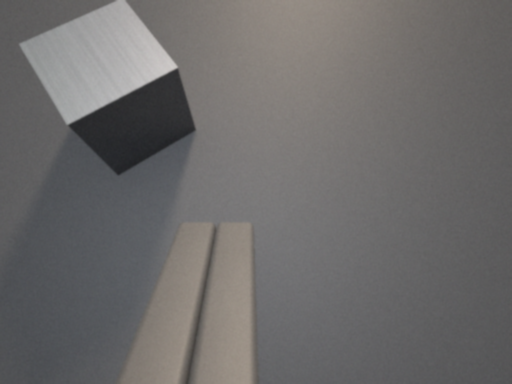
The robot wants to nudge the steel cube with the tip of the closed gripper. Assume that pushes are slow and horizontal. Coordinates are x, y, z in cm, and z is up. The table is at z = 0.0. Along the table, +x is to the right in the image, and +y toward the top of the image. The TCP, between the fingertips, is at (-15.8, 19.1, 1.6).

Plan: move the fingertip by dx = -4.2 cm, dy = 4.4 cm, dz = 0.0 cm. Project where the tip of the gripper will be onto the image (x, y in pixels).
(111, 127)

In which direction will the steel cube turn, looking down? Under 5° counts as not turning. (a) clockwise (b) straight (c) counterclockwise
a
